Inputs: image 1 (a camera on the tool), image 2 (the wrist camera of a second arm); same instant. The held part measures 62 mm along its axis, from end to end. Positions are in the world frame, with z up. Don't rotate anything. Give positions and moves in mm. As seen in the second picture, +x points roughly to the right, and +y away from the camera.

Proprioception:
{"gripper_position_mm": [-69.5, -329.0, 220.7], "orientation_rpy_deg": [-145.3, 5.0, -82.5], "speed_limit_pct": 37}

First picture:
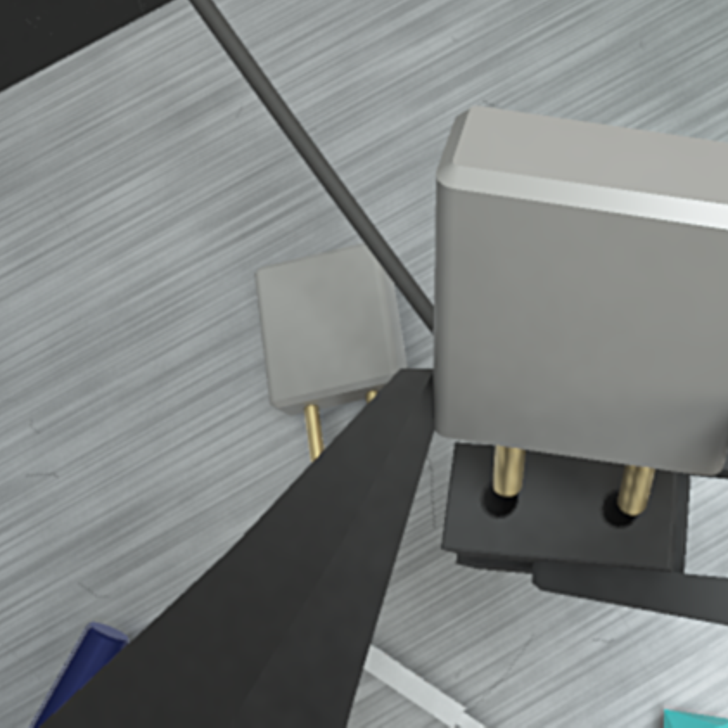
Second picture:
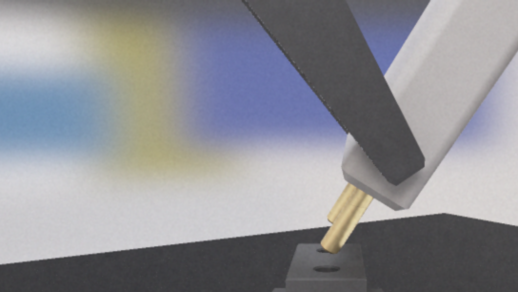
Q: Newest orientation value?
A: [-145.3, 5.0, -82.5]
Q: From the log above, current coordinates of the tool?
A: [-69.5, -329.0, 220.7]
